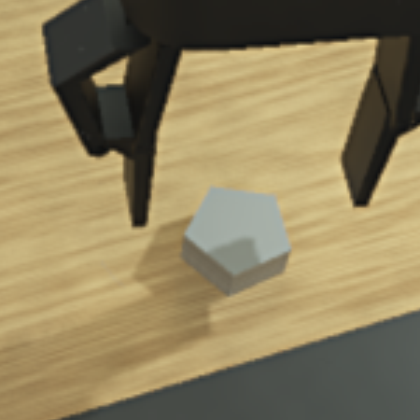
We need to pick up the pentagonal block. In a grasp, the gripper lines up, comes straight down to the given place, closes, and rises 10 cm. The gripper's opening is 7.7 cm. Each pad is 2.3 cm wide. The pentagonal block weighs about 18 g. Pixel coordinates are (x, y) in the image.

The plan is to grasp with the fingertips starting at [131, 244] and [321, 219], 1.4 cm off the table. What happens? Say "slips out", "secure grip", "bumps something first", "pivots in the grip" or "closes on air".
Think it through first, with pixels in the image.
Way in: clear.
The fingers overlap it by 0.3 cm from their tips.
Width at the pads: 3.9 cm
Once gripped, the pads press on it head-on.
Weight: about 18 g
Center of mass: [236, 239], 0.1 cm horizontally from the middle of where it's gripped
The pads can hold that.
Answer: secure grip
